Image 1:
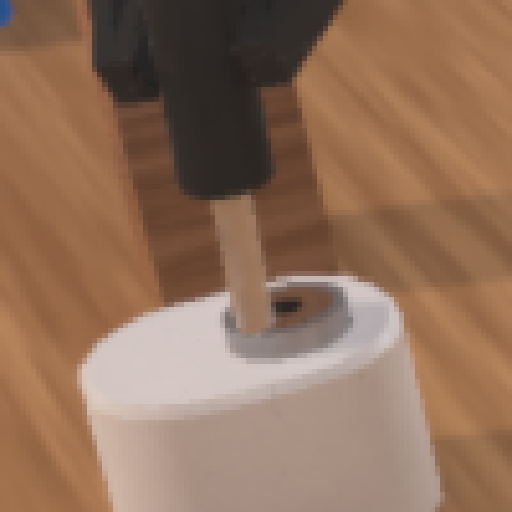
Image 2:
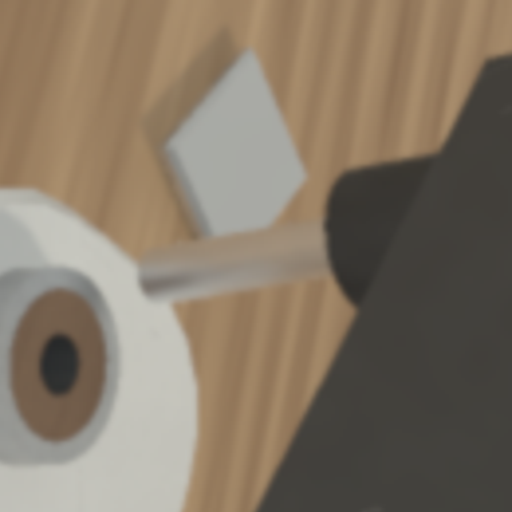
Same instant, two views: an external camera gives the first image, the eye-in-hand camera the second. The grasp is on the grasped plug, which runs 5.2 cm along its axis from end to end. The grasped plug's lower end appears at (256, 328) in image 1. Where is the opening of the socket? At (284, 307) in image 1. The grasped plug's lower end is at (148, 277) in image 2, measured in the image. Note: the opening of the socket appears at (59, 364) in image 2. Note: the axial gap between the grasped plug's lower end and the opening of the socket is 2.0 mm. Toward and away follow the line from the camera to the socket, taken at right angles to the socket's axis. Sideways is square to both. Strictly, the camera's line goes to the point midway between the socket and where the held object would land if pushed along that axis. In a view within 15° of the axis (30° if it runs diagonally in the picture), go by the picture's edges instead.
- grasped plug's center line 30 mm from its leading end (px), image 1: (206, 73)
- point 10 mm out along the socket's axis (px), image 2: (179, 360)
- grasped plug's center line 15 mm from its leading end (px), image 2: (326, 246)
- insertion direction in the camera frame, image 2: [-0.88, 0.14, 0.45]
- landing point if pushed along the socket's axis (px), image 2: (125, 278)
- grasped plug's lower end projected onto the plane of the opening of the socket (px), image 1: (260, 345)
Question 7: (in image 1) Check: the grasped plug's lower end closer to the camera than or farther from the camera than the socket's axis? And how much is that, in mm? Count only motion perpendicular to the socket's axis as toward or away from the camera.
closer, 8.6 mm
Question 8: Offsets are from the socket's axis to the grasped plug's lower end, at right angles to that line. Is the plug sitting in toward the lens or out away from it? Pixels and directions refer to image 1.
in
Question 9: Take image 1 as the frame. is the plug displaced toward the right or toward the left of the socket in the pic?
toward the left
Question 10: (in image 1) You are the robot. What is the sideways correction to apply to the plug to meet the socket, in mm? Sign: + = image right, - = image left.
+3.2 mm
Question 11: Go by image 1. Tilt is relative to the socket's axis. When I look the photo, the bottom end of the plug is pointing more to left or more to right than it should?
left
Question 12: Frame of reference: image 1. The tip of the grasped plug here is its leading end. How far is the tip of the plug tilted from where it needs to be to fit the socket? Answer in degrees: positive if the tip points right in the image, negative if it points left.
-2°
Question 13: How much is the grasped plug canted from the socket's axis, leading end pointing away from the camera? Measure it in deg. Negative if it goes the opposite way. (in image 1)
4
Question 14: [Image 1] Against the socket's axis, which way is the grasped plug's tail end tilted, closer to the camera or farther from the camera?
closer
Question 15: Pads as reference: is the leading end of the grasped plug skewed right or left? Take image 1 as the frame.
left
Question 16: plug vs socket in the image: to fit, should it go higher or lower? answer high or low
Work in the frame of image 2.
low
